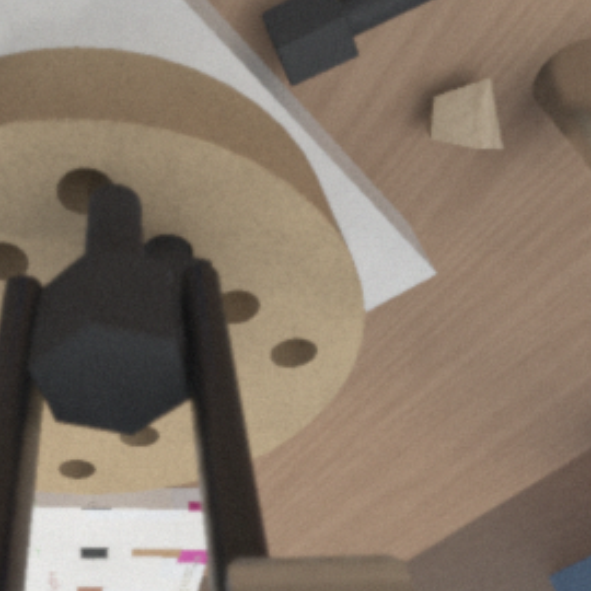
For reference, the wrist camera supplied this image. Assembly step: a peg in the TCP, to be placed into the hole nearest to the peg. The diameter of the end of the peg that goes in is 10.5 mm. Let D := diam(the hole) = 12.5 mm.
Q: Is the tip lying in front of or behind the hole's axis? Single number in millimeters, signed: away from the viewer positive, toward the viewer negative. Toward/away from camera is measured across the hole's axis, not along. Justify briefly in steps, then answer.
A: Tip at (114, 203), hole at (85, 191)
Gap along the axis ≈ 8.2 mm
Pushed straight in, it lands at (114, 179)
Its miss has a component of 13.9 px toward the viewer
Scale that way ≈ 3.88 px/mm
Offset = 13.9 / 3.88 = 3.6 mm
Final answer: -3.6
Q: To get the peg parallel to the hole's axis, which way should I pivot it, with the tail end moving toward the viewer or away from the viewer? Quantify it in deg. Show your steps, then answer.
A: If it were straight, the peg would be seen about 38° from end-on
It's seen about 32° from end-on
Its tail end leans 38 - 32 = 6° toward the viewer, so its tip points away from the viewer
Final answer: 6 deg away
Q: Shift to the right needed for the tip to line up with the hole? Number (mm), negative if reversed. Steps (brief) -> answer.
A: Tip at (114, 203), hole at (85, 191)
Gap along the axis ≈ 8.2 mm
Pushed straight in, it lands at (114, 179)
Its miss has a component of 28.5 px to the right
Scale that way ≈ 4.79 px/mm
Offset = 28.5 / 4.79 = 5.9 mm
Final answer: -5.9
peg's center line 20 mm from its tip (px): (113, 265)
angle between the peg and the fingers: 7 deg
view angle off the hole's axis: 37 deg
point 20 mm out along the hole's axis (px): (82, 256)
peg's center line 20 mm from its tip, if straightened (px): (114, 274)
